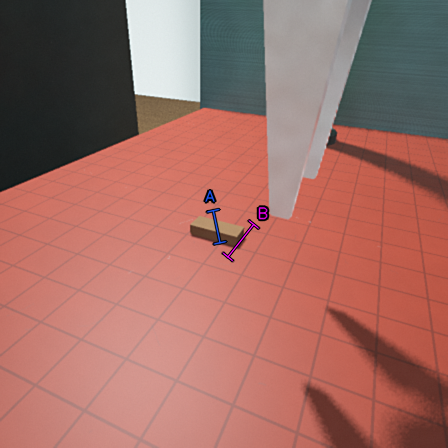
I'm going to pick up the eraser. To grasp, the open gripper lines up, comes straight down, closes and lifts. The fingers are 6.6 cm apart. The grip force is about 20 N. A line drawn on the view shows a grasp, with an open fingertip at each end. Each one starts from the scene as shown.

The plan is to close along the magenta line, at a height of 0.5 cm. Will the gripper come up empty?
No

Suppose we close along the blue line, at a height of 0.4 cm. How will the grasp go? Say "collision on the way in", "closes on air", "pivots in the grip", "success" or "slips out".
success

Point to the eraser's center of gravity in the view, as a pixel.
(217, 230)
